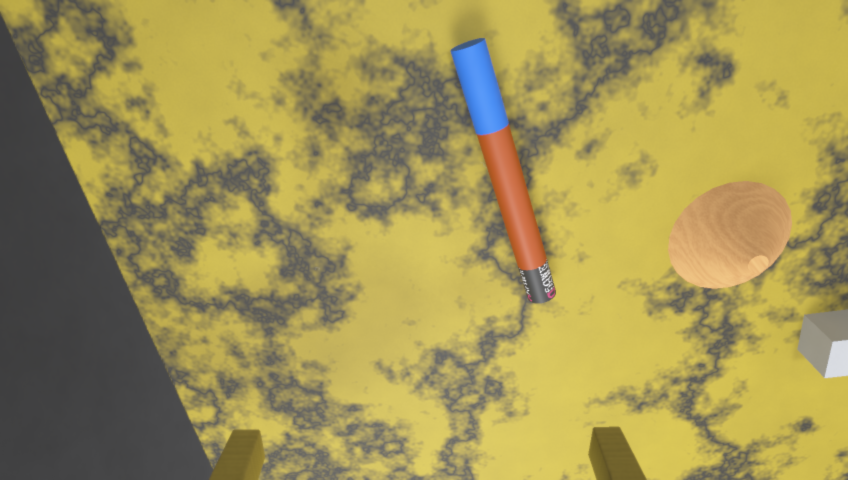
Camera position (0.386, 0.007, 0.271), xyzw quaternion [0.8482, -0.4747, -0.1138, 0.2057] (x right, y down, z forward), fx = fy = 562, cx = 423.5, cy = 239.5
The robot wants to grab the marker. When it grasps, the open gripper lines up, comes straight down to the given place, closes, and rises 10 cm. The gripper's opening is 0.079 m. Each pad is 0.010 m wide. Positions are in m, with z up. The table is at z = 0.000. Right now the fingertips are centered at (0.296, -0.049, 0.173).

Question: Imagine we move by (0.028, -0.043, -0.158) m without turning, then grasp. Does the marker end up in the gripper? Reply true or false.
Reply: false
